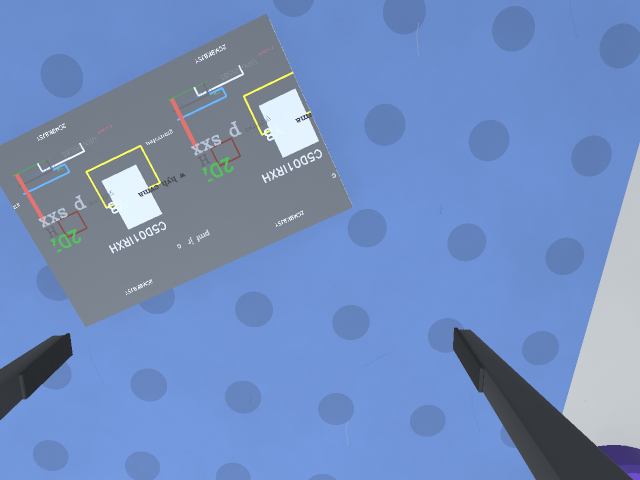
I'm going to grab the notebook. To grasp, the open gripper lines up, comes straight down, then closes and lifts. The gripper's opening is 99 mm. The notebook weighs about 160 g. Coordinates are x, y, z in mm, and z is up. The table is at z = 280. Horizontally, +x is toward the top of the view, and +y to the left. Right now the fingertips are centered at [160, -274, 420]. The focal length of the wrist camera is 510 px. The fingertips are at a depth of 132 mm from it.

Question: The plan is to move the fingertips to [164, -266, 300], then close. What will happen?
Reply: The fingers miss it, and close on air.
